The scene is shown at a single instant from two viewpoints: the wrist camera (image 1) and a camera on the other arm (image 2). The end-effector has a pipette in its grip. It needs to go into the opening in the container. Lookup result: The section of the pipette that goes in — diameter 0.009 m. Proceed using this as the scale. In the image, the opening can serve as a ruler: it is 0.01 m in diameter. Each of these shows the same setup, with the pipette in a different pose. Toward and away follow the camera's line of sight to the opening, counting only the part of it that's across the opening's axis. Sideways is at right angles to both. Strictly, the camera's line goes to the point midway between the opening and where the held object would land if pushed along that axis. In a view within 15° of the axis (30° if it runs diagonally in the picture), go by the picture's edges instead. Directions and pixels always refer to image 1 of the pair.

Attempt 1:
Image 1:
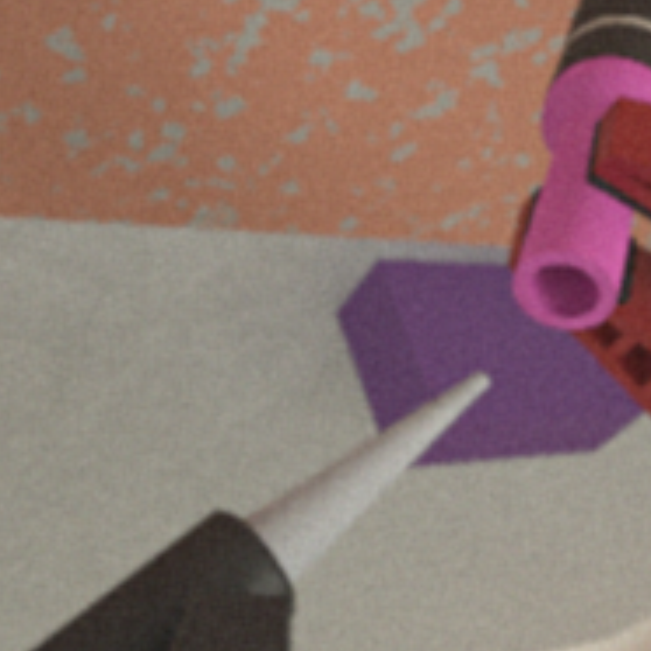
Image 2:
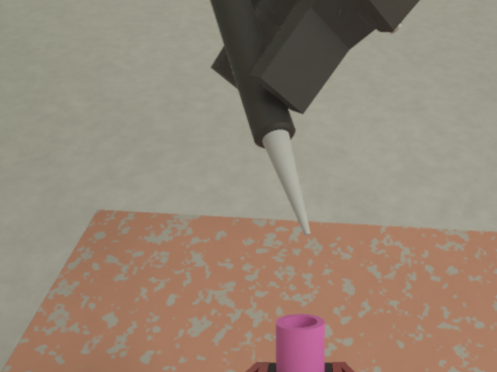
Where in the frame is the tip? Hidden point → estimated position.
(482, 378)

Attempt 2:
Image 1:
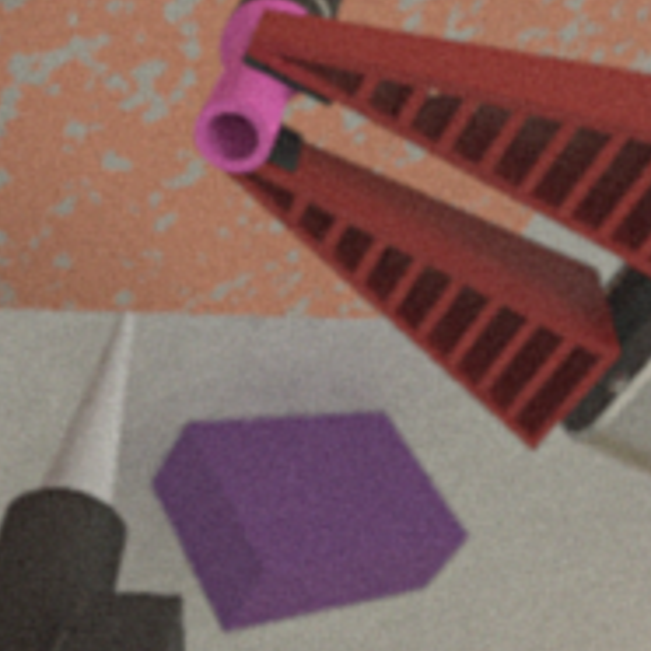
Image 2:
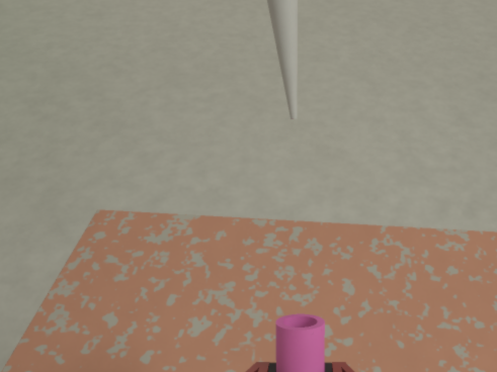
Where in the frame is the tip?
(127, 315)
